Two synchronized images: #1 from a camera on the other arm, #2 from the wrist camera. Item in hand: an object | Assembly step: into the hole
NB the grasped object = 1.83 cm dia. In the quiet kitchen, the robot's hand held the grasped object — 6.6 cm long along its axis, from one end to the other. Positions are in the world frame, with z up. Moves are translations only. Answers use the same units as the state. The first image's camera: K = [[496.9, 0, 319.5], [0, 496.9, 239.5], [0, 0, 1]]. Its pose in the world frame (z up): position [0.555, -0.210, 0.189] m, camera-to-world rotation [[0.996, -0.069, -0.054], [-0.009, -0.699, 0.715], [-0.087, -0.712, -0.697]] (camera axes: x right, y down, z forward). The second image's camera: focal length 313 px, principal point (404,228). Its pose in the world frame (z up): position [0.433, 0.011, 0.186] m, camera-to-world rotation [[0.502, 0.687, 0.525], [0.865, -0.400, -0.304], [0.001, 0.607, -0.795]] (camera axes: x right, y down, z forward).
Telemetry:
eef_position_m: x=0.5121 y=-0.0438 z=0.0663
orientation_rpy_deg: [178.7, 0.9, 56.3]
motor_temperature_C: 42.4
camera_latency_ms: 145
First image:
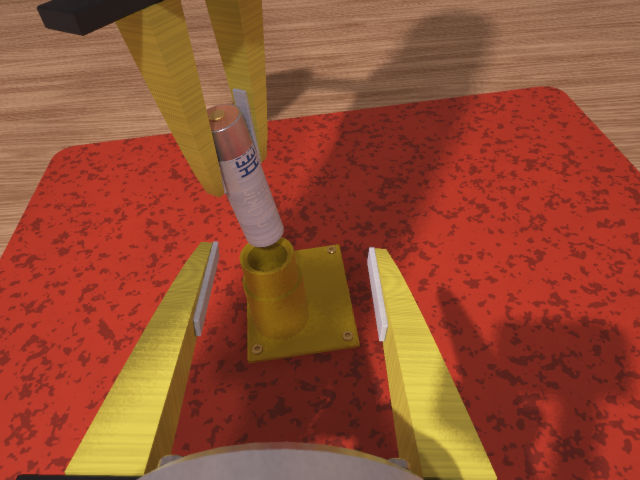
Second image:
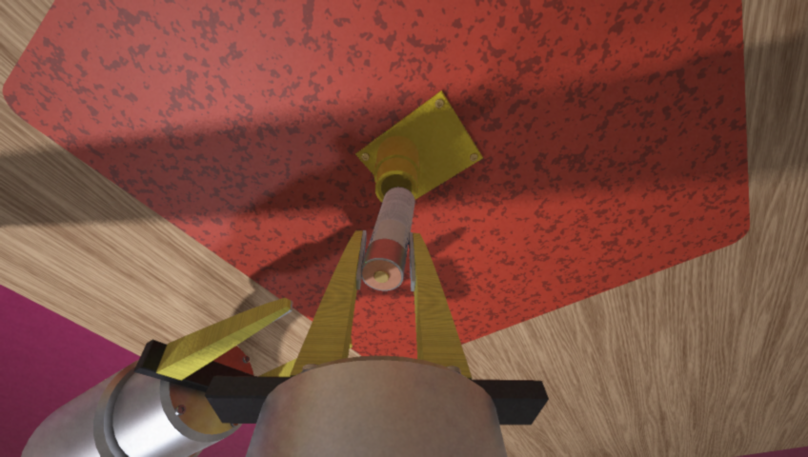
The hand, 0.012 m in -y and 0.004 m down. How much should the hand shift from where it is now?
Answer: x=0.0000 y=-0.0120 z=-0.0040

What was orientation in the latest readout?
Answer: [178.7, 0.9, 56.3]

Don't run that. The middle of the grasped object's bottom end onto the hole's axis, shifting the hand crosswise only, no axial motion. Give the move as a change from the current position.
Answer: x=-0.0012 y=-0.0015 z=0.0000
